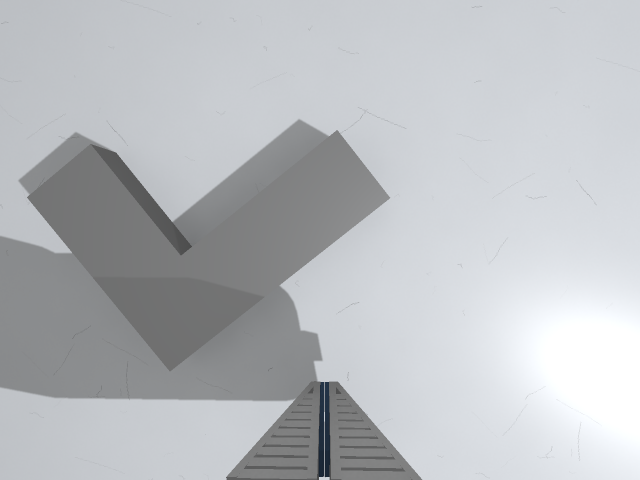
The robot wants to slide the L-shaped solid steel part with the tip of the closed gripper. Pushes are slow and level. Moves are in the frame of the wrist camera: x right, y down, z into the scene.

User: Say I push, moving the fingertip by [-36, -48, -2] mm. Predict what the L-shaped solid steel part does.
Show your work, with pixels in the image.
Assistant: The push goes from [324, 393] to [226, 265].
In the image, it goes mostly up.
The center of mass is at [209, 243].
The push's line passes through the center of mass.
Pushing up, through the center of mass, slides it with almost no turn.
Answer: It slides along with almost no turn.
